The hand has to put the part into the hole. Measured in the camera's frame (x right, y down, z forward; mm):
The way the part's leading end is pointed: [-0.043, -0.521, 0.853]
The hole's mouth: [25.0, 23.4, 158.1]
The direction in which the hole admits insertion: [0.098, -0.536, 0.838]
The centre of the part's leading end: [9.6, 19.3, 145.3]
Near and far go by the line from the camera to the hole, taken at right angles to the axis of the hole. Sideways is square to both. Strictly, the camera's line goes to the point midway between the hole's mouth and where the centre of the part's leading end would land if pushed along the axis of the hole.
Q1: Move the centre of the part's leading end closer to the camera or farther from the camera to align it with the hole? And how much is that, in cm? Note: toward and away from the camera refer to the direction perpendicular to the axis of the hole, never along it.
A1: farther, 1.1 cm
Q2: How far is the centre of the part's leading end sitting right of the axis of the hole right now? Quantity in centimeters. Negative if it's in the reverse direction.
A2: -1.4
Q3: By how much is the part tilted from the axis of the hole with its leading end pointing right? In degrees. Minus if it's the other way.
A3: -8
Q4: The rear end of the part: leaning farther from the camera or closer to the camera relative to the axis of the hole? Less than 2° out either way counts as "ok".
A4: ok
